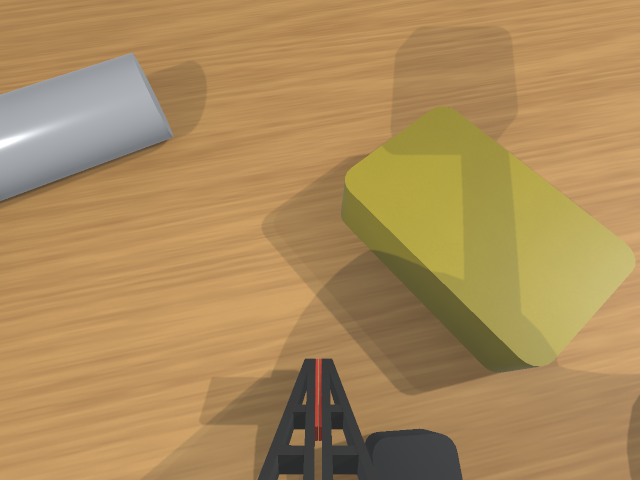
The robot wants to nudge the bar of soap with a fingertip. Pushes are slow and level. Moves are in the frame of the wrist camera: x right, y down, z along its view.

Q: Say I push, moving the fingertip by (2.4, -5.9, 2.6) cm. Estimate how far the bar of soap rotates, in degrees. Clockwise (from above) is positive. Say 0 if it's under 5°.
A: 21
